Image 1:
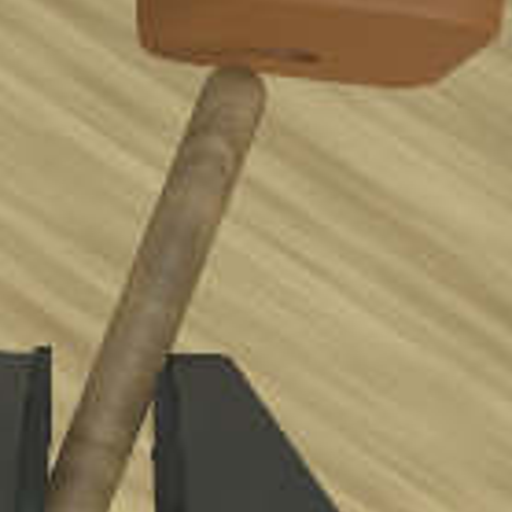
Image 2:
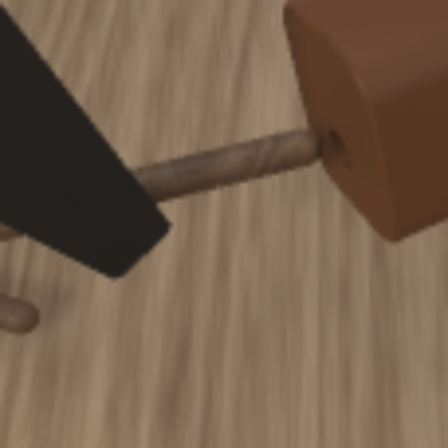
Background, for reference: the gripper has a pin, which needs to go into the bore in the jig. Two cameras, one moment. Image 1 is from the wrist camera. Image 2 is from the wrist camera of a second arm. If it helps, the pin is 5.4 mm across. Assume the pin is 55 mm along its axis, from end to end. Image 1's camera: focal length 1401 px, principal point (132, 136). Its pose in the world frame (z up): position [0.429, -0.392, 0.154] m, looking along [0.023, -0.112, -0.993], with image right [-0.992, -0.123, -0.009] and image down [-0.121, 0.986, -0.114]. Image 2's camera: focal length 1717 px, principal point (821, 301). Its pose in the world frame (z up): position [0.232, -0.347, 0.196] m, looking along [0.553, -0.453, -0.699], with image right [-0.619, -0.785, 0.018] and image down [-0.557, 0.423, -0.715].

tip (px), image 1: (245, 67)
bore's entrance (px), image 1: (283, 54)
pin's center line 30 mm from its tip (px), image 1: (110, 412)
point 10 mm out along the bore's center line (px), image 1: (270, 175)
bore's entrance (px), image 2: (341, 149)
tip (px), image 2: (322, 142)
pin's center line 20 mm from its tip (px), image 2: (177, 178)
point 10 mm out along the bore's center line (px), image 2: (275, 177)
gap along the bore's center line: 1.4 mm
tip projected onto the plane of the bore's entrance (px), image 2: (331, 138)
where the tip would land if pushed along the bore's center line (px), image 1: (247, 50)
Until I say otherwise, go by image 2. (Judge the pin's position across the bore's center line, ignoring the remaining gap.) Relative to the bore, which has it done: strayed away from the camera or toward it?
away
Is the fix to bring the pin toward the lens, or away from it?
Toward the lens, 2.3 mm.
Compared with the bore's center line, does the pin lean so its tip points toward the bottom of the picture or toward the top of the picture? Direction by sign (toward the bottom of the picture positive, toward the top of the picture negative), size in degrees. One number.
9
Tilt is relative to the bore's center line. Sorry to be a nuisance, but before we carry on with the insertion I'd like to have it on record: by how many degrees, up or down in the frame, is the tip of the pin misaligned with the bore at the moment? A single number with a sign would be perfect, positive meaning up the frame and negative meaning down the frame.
-9°
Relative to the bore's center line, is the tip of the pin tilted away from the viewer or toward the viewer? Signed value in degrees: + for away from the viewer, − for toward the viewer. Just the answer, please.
-11
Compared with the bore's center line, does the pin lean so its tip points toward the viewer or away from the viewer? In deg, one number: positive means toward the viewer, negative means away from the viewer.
11
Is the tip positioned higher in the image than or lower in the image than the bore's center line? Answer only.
higher
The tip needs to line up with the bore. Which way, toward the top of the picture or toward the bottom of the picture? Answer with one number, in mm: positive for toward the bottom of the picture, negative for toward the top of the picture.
1.9
